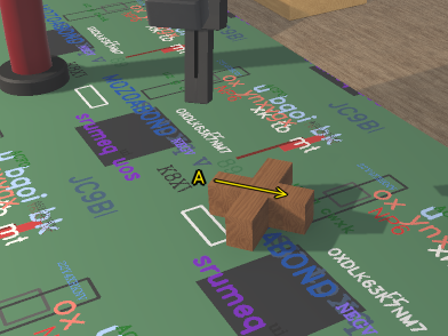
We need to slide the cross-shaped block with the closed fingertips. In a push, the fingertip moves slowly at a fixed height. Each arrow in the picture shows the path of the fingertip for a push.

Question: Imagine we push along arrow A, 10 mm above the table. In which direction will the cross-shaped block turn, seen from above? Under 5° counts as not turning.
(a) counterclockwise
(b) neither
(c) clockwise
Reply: c

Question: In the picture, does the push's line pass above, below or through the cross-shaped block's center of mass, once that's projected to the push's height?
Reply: Above it

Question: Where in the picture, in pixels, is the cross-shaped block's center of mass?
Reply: (260, 202)

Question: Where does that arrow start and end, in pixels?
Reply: From (215, 180) to (285, 194)
